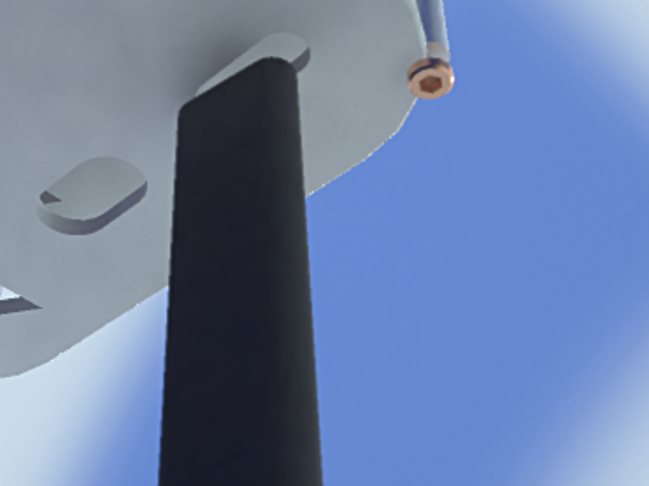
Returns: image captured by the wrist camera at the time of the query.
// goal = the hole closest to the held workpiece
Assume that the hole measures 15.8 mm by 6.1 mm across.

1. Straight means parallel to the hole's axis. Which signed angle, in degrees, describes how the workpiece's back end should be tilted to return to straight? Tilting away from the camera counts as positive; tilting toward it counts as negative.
+3°
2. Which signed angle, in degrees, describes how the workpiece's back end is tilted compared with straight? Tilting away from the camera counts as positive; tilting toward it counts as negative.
-3°
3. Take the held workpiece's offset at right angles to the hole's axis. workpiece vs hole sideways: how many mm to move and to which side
1.6 mm, right
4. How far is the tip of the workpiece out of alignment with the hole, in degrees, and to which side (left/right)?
2 degrees, left
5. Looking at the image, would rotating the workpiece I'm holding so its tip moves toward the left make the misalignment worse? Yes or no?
Yes
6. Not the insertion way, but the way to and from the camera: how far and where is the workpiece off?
1.5 mm too far from the camera
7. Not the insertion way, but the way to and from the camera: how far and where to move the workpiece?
1.5 mm closer to the camera
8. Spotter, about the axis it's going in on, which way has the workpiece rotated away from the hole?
Clockwise
